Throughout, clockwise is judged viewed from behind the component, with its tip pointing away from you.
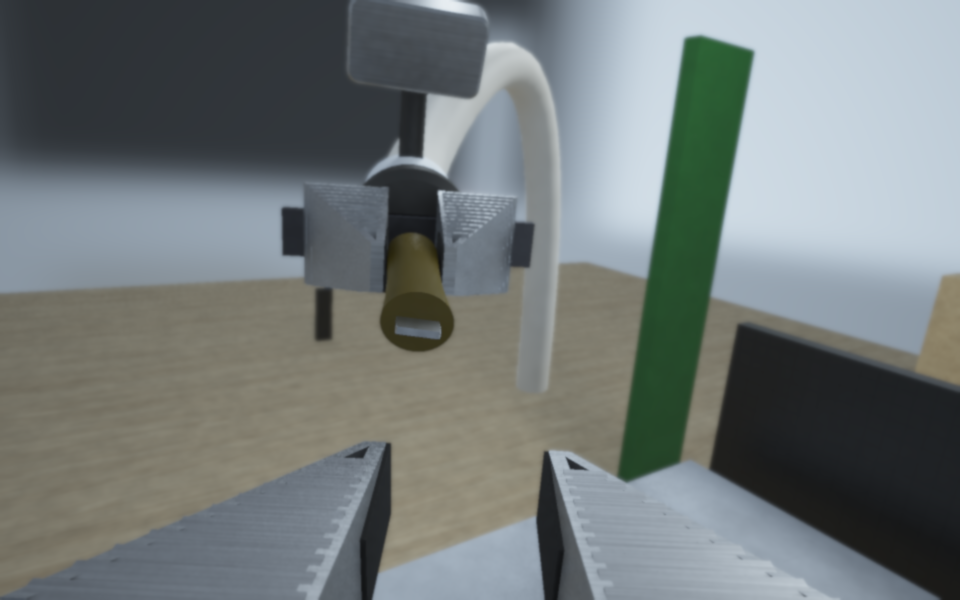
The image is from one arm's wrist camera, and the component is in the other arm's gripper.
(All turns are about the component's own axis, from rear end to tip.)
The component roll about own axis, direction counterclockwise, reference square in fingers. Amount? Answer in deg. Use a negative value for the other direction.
6
